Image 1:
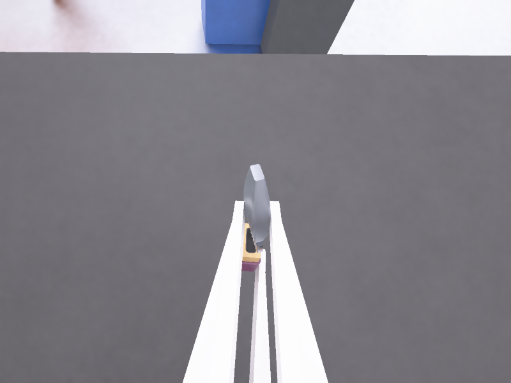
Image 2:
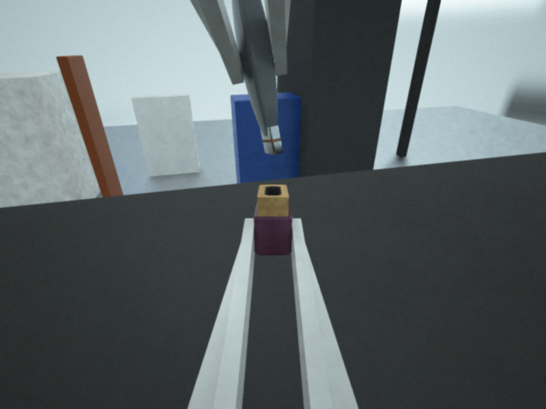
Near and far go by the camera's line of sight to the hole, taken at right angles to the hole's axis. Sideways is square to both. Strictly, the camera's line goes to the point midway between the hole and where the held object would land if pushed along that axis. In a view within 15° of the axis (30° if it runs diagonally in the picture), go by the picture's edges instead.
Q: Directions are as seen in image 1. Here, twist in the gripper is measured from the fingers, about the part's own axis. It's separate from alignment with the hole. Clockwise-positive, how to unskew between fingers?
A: +16°
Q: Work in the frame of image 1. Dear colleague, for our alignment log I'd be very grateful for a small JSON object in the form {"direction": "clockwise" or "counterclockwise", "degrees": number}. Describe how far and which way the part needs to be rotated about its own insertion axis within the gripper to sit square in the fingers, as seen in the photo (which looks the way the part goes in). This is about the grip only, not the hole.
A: {"direction": "clockwise", "degrees": 16}
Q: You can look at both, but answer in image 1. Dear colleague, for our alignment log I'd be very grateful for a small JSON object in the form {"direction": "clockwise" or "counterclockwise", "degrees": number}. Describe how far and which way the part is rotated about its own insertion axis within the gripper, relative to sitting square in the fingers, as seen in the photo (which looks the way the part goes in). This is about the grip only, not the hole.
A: {"direction": "counterclockwise", "degrees": 16}
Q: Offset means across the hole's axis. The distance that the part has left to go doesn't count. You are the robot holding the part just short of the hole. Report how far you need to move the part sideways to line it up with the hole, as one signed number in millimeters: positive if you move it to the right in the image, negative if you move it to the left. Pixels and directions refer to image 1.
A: -3.2 mm
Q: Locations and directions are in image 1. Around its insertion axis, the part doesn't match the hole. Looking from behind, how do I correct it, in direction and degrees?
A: Clockwise by 16°
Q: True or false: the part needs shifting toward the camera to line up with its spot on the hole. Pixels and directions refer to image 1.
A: False
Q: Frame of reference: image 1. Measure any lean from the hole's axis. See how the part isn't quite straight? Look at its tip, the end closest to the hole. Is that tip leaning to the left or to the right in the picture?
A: Right
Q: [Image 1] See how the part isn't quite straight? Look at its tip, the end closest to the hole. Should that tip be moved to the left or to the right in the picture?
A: Left
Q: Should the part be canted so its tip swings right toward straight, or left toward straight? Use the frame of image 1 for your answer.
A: Left
